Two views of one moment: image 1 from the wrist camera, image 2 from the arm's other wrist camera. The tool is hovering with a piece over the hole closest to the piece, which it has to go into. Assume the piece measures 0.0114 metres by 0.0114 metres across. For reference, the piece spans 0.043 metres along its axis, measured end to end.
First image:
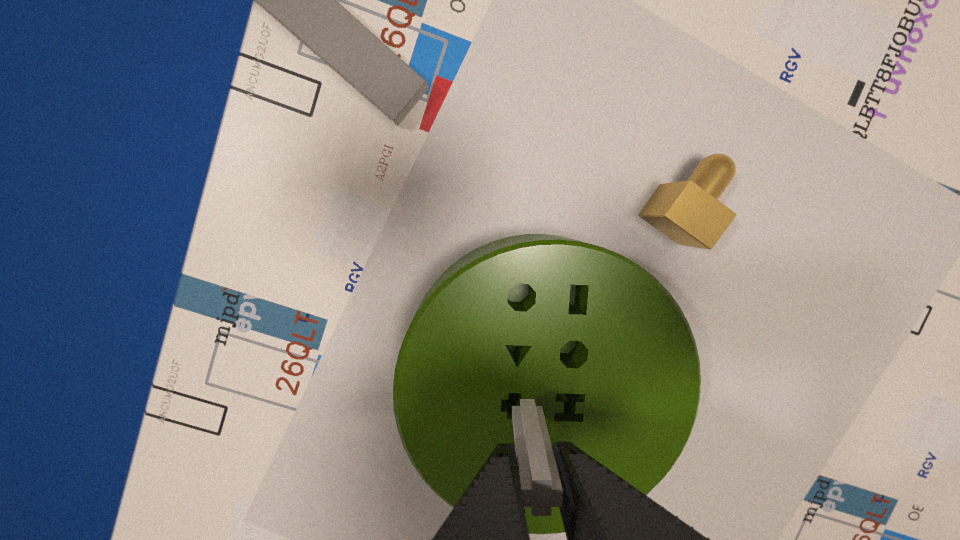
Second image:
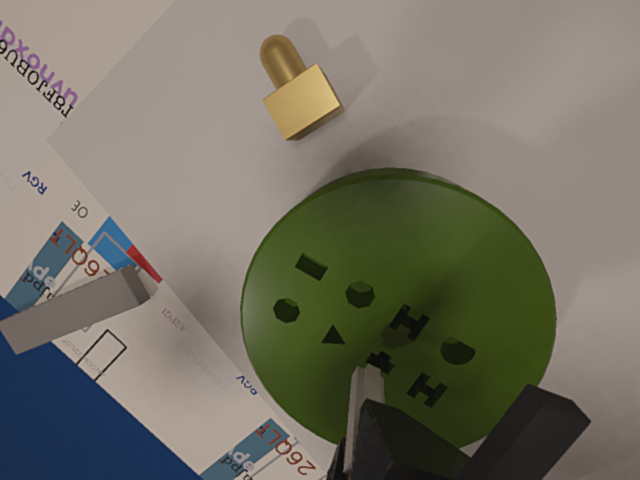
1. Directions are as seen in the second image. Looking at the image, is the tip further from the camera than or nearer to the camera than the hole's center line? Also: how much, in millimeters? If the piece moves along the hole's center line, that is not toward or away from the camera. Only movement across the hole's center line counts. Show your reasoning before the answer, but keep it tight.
The second image: tip at (367, 376), hole at (380, 363)
The first image: tip at (526, 412), hole at (514, 406)
Let g be the gap along the axis, d the offset away from the second image's camera, and s the offset to the right in the second image
s ≈ -5.0 mm
In the second image it looks 5.2 mm out along the axis: 0.54 g + 0.84 d + 0.02 s = 5.2
In the first image it looks 3.9 mm across the axis (right is positive): -0.98 d + 0.21 s = 3.9
Solving: g = 17.7 mm, d = -5.1 mm
Answer: nearer, 5.1 mm
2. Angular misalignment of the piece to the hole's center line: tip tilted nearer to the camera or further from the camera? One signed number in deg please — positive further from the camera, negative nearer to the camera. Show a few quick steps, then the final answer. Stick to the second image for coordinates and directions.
If it were straight, the piece would be seen about 34° from end-on
It's seen about 39° from end-on
Its tail end leans 39 - 34 = 5° further from the camera, so its tip points nearer to the camera
Answer: -5
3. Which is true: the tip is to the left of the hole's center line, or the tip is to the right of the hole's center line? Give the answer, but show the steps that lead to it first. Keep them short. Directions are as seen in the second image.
Tip at (367, 376), hole at (380, 363)
Gap along the axis ≈ 17.9 mm
Pushed straight in, it lands at (368, 352)
Its miss has a component of 11.4 px to the left
Scale that way ≈ 2.27 px/mm
Offset = 11.4 / 2.27 = 5.0 mm
Answer: left
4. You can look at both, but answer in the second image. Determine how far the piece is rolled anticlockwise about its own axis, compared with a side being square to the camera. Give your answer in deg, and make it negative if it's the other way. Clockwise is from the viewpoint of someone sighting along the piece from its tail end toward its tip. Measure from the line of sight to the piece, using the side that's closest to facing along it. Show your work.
Across its tip, its midline runs from (354, 370) to (380, 382)
Square to the camera, that would run from (353, 375) to (382, 377)
So it's rolled about 25° clockwise
Answer: -25
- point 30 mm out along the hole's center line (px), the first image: (525, 448)
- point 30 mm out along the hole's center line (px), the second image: (380, 409)
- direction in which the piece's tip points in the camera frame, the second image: [0.14, -0.32, 0.94]
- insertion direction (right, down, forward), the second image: [0.15, -0.25, 0.96]
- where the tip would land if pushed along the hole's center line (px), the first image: (520, 391)
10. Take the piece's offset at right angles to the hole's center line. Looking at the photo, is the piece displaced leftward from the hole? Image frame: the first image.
No
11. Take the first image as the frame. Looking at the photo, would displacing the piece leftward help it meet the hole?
Yes
